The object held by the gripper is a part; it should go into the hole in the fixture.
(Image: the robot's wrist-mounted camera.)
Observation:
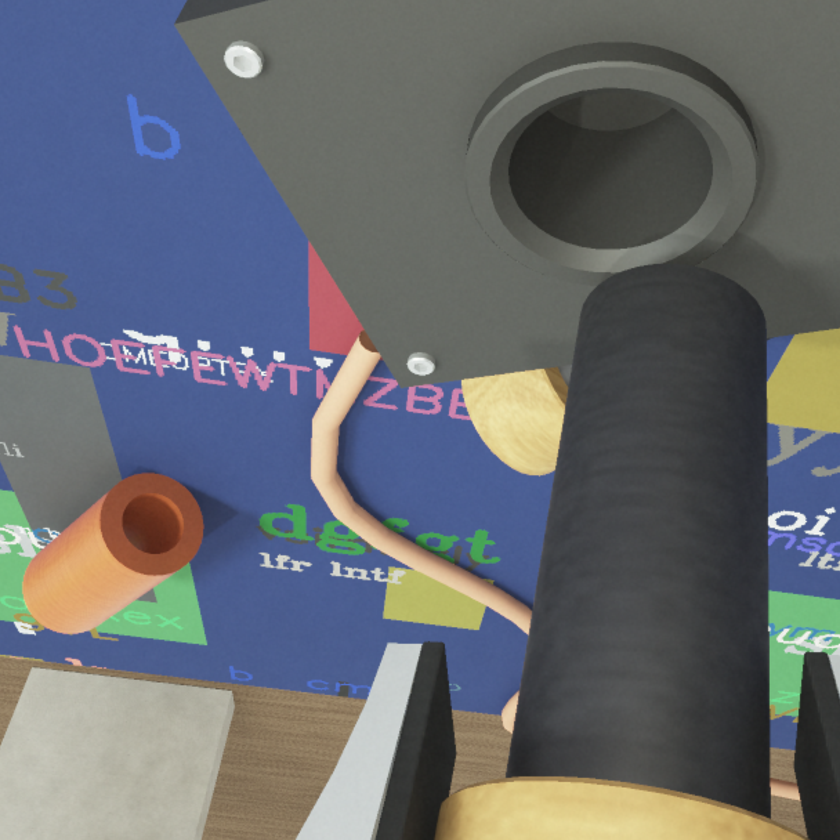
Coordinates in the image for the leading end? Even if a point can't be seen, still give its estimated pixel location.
[671, 328]
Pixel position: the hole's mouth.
[609, 188]
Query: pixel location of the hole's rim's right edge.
[714, 183]
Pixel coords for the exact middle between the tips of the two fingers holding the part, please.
[621, 702]
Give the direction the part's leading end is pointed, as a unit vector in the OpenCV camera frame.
[0.16, -0.74, 0.66]
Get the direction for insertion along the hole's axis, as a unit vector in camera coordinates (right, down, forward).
[0.06, -0.74, 0.67]
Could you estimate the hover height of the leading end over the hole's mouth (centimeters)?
0.7
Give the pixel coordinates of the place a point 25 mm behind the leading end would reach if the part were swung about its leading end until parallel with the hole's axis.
[682, 512]
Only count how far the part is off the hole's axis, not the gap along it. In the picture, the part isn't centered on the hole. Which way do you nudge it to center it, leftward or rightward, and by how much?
Leftward, 7 mm
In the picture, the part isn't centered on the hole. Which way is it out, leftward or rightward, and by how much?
Rightward, 7 mm
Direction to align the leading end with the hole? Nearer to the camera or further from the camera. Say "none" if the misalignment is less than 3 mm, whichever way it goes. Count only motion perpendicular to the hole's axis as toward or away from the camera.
Nearer
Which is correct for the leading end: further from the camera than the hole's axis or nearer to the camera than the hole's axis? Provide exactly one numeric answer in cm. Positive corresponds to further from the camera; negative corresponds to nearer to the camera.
1.6
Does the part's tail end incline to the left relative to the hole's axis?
Yes
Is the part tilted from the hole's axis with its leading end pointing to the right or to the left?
Right
